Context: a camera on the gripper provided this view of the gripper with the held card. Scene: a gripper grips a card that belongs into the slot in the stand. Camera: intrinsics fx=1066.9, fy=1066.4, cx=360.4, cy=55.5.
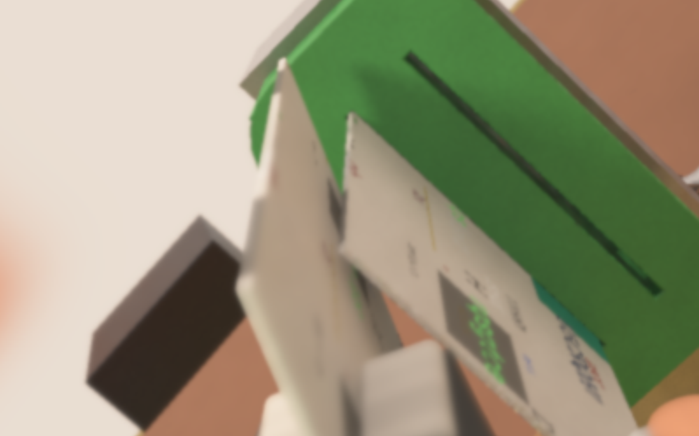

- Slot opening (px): [536, 177]
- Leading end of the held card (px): [354, 235]
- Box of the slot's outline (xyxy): [407, 55, 659, 294]
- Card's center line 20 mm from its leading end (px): [361, 287]
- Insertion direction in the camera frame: [0.01, -0.21, 0.98]
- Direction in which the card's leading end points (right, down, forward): [-0.05, -0.15, 0.99]
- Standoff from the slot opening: 13.5 mm
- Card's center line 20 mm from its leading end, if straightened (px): [352, 296]
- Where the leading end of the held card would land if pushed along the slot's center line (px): [356, 202]
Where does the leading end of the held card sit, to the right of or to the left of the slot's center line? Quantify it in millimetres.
27.6 mm left
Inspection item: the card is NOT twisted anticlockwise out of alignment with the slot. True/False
True
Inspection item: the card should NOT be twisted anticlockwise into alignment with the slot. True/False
False
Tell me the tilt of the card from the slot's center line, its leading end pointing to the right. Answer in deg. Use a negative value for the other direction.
-4
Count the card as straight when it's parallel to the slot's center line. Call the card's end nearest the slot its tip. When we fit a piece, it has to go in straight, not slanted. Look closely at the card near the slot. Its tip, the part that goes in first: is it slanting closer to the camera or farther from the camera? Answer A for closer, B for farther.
B
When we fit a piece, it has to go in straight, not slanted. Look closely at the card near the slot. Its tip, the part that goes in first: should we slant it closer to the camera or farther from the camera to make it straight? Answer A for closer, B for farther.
A
